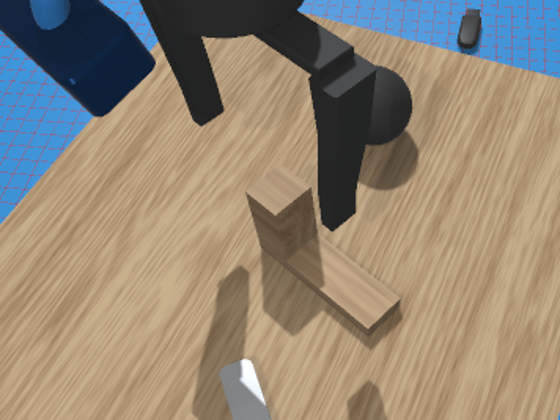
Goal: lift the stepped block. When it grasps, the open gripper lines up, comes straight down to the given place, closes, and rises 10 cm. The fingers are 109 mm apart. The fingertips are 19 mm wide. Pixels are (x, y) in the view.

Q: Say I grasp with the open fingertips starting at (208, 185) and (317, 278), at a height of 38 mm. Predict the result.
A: It's held firmly, and lifts cleanly.
